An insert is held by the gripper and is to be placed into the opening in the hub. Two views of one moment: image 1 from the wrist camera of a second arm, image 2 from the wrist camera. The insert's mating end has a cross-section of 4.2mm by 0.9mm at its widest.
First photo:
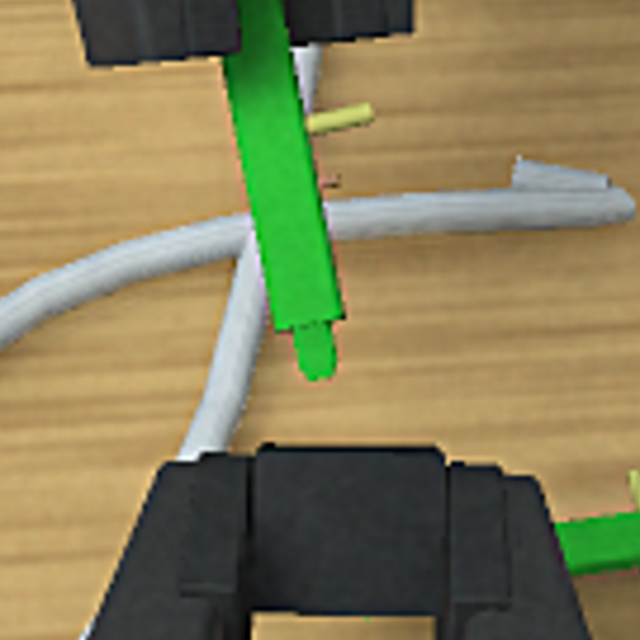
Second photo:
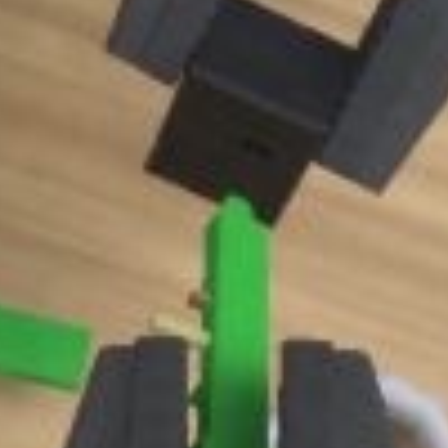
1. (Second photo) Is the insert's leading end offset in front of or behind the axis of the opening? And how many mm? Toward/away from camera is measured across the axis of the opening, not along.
2 mm behind
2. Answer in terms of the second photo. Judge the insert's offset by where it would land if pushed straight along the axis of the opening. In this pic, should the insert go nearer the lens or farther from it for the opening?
Nearer
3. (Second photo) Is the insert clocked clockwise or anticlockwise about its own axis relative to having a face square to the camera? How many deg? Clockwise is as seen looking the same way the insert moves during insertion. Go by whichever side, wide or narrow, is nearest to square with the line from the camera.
Hard to tell from this view: probably between 61 degrees clockwise and 19 degrees clockwise. I'd look again from closer, or from another side.
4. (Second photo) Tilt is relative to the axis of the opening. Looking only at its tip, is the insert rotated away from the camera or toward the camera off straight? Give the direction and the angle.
Away from the camera, 3°
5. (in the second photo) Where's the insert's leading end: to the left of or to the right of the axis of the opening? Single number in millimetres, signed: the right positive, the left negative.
0
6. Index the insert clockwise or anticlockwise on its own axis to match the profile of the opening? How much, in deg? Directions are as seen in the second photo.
Can't tell exactly from this view: probably between 10 degrees clockwise and 32 degrees anticlockwise. I'd look again from closer, or from another side.
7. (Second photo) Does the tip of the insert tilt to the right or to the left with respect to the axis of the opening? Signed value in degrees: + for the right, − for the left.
-12
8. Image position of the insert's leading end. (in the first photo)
(321, 379)
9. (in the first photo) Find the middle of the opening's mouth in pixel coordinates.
(321, 449)
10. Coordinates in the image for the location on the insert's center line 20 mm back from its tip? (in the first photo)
(283, 190)
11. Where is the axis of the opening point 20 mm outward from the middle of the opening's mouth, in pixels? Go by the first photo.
(323, 258)
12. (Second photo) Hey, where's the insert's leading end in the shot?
(237, 200)
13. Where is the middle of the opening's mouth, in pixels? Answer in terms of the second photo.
(257, 150)
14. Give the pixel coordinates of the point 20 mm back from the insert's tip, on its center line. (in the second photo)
(234, 315)
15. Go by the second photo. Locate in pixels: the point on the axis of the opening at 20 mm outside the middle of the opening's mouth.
(218, 257)
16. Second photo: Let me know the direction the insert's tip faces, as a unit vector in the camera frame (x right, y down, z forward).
[0.04, -0.76, 0.65]
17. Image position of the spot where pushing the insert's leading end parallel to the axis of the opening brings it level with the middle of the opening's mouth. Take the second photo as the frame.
(251, 160)
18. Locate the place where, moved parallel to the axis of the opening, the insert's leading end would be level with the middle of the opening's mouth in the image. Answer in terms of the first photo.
(320, 451)
